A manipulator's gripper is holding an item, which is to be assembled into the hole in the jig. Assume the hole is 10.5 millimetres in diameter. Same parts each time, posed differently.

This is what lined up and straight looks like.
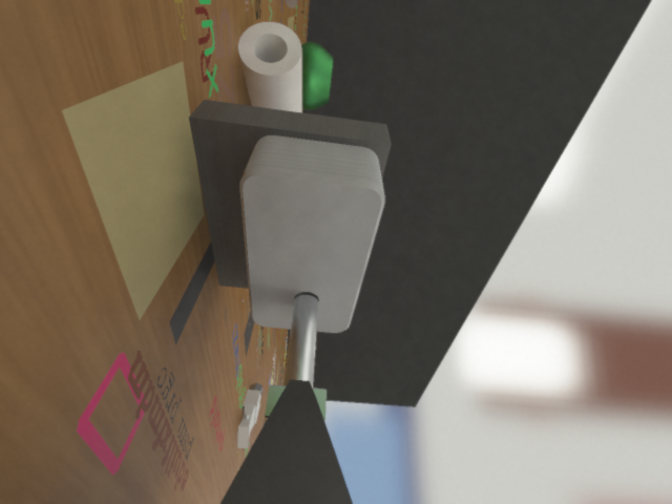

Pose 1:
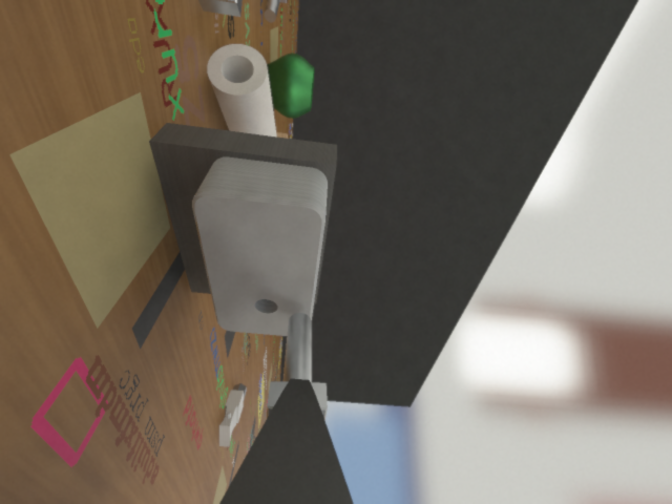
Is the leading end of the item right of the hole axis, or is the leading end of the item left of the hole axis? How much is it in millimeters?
right, 15.8 mm
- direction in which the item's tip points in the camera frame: [-0.06, -0.48, 0.88]

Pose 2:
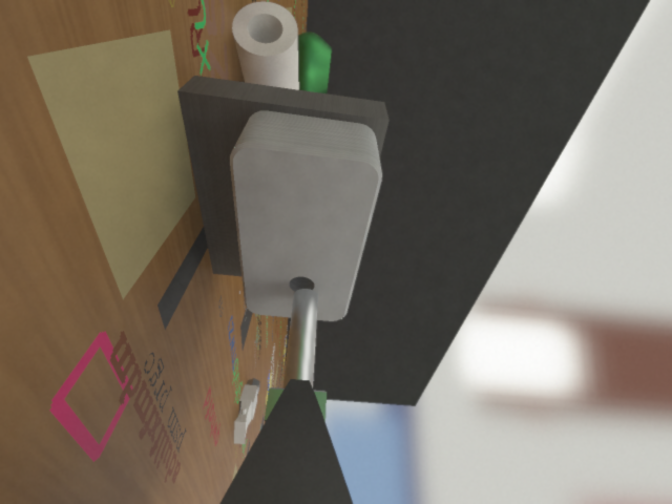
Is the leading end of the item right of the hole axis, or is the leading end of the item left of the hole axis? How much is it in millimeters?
right, 2.2 mm
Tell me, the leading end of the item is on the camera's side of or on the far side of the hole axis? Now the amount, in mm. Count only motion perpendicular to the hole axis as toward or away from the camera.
far side, 2.7 mm
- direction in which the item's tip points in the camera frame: [0.02, -0.77, 0.64]
